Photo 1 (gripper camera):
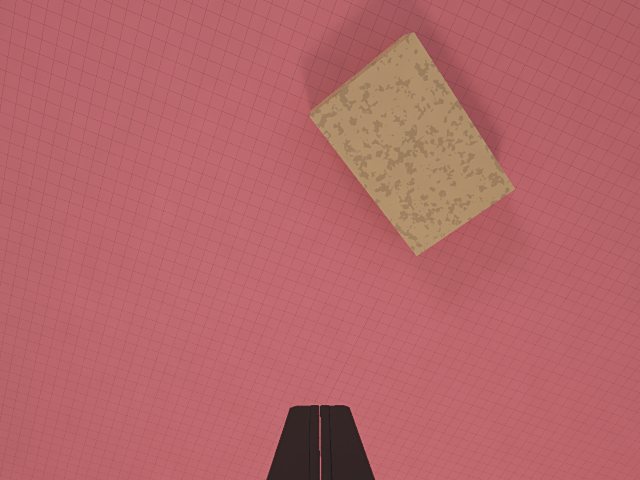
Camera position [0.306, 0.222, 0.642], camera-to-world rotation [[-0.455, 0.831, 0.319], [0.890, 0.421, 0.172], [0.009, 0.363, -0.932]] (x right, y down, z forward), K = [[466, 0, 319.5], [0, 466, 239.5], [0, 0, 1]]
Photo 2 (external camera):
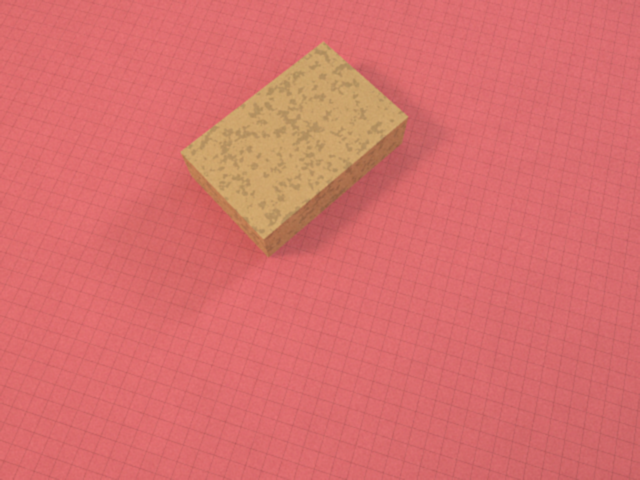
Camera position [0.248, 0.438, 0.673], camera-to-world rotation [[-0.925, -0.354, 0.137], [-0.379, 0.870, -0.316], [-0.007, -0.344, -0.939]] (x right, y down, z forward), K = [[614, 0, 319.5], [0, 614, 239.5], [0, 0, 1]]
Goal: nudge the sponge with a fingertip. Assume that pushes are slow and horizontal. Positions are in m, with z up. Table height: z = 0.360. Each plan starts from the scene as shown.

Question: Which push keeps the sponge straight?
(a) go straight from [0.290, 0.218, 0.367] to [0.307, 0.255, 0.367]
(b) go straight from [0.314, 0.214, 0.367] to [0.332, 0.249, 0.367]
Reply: (a)

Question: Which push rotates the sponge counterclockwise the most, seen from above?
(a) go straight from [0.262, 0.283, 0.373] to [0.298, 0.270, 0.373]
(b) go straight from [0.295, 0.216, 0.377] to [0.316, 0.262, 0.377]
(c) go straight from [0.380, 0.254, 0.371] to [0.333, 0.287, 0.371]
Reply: (a)

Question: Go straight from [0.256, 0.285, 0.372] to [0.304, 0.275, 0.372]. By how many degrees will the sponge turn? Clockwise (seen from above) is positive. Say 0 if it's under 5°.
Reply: -21
